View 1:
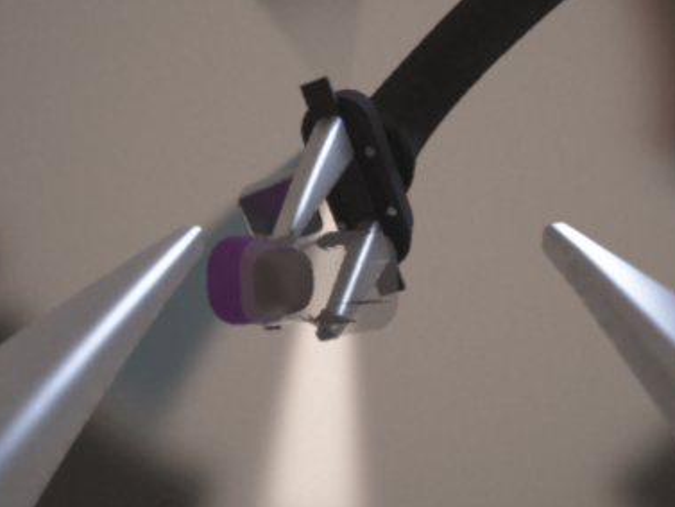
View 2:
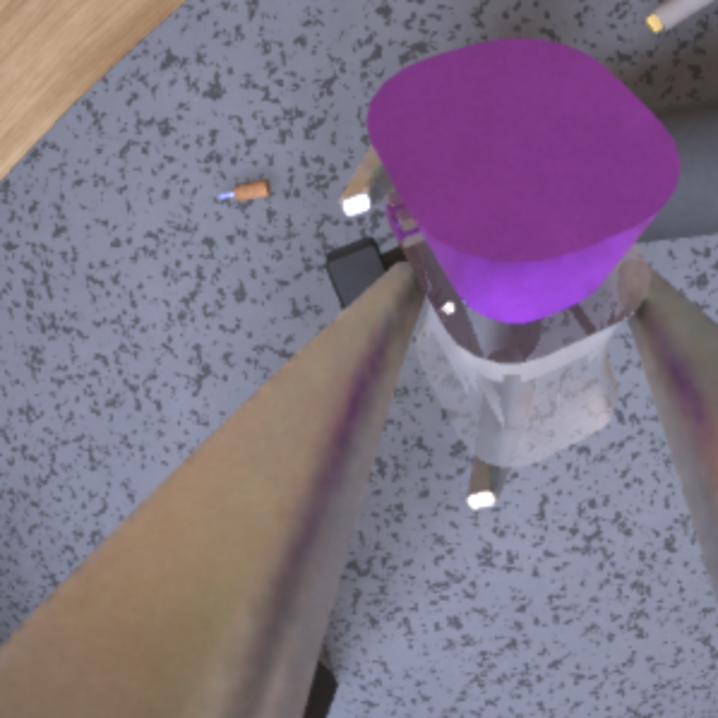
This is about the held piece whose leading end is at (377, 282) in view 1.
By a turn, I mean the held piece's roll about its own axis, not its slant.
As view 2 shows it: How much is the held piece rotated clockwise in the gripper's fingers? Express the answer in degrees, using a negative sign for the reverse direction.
-28
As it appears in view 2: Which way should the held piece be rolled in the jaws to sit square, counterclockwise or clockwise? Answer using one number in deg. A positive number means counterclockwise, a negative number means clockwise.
-28
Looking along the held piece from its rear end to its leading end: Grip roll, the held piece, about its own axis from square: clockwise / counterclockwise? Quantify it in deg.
counterclockwise, 28°
